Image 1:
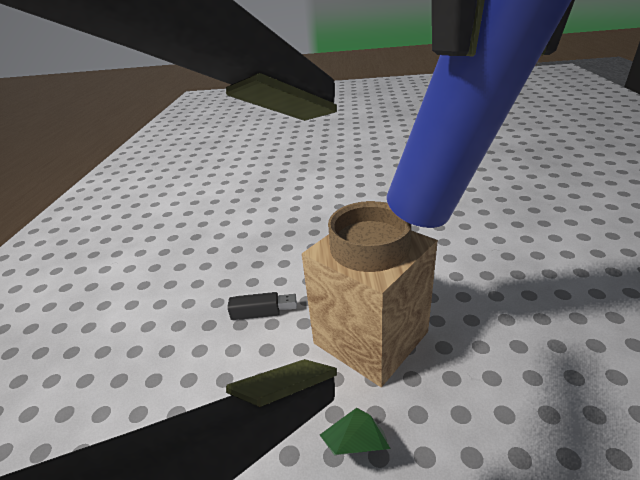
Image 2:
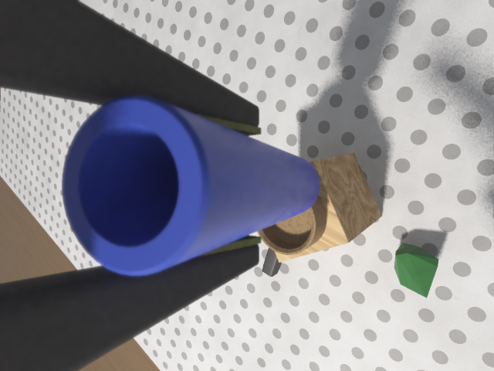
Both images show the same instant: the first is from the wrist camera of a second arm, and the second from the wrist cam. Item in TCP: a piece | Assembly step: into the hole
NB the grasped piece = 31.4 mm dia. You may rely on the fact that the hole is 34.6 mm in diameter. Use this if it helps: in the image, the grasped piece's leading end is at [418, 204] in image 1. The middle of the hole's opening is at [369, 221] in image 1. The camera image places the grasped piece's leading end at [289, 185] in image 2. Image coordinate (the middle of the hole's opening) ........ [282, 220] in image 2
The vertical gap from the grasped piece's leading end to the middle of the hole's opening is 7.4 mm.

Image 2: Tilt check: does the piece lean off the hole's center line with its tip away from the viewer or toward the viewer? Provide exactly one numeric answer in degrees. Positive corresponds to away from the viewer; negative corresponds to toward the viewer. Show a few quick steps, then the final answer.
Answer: Tip at [289, 185]
50 mm back along its center line: [260, 185]
If it were straight, that would be at [228, 203]
The difference has a component of 31.4 px toward the viewer
At about 2.0 px/mm, that's 31.4 / 2.0 = 15.7 mm
Its tail end leans asin(15.7 / 50) = 18° that way, so its tip points away from the viewer
Answer: 18
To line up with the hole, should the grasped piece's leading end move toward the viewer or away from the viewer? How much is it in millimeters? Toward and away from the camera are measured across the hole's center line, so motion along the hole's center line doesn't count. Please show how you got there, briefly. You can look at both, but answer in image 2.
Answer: Image 2: tip at [289, 185], hole at [282, 220]
Image 1: tip at [418, 204], hole at [369, 221]
Let g be the gap along the axis, d the offset away from image 2's camera, and s the offset downward in image 2
s ≈ -16.4 mm
In image 2 it looks -10.9 mm out along the axis: 0.55 g + 0.83 d + 0.06 s = -10.9
In image 1 it looks 7.7 mm out along the axis: 0.84 g + 0.33 d - 0.42 s = 7.7
Solving: g = 7.7 mm, d = -17.0 mm
Answer: Away, 17.0 mm
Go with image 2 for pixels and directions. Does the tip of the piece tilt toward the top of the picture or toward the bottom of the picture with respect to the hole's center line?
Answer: Down
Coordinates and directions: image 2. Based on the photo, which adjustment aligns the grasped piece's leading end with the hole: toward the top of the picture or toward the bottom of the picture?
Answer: Down
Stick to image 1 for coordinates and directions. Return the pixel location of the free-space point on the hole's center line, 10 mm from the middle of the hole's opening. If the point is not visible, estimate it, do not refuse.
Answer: [369, 203]
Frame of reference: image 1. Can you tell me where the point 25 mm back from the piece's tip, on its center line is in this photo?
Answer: [438, 161]
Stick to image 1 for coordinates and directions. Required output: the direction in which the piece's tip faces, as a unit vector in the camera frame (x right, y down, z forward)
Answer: [-0.17, 0.68, 0.71]
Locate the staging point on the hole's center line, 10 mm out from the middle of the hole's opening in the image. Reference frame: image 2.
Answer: [273, 224]
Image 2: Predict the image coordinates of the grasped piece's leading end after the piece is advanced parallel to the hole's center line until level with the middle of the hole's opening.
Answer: [296, 183]
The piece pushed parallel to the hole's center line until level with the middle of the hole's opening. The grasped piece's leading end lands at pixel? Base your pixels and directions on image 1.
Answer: [417, 217]
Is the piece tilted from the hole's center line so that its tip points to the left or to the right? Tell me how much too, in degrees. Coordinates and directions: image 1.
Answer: Left, 16 degrees
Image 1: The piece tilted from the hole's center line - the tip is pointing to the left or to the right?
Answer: Left
